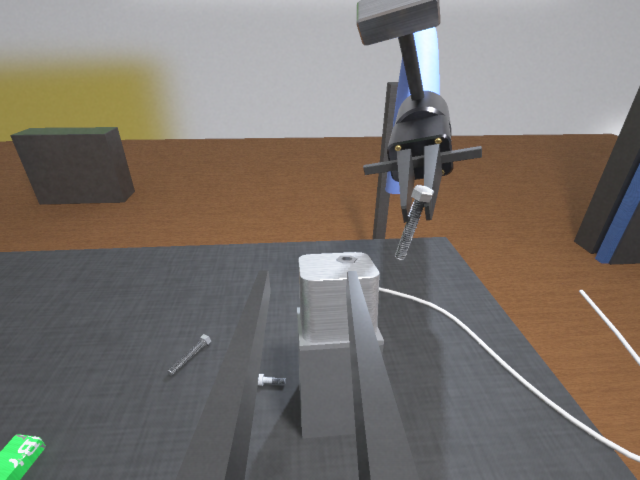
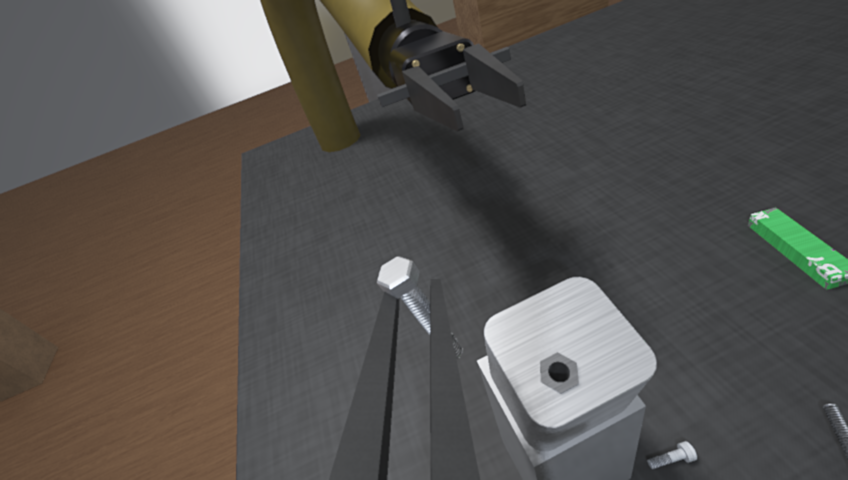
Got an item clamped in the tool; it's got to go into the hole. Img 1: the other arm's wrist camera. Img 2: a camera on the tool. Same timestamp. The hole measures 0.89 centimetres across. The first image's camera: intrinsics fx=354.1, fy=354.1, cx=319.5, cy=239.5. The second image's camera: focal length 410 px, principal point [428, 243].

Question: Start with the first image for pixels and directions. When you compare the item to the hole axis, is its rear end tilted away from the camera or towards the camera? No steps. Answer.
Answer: Towards

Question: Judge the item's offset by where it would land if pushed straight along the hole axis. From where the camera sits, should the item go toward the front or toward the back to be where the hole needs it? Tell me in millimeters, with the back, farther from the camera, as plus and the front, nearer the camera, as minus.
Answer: +14.9 mm

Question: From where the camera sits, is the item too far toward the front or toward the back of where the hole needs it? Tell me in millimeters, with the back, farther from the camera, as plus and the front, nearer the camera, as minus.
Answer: -14.9 mm
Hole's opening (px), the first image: [346, 258]
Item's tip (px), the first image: [399, 257]
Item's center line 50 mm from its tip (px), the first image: [421, 197]
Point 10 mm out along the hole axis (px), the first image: [346, 247]
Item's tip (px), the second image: [454, 352]
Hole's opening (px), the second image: [559, 372]
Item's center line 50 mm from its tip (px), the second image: [401, 280]
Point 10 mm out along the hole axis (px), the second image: [561, 363]
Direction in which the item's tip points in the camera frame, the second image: [0.41, 0.66, 0.63]
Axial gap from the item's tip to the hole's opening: 8.7 mm
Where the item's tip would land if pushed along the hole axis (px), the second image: [456, 359]
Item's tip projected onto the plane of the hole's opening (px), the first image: [398, 267]
